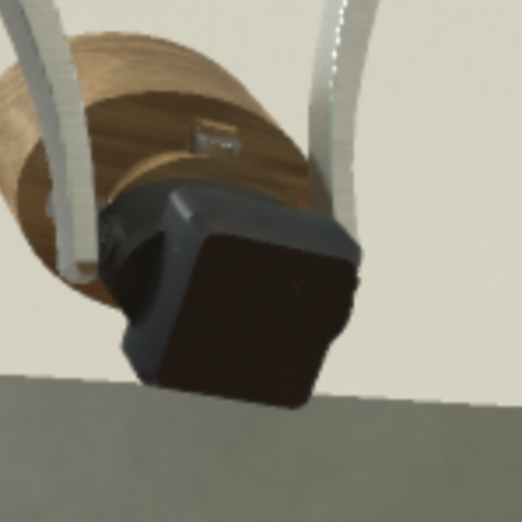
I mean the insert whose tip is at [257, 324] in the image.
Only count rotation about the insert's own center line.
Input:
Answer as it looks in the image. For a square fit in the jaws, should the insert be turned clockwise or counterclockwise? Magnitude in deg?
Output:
counterclockwise, 12°
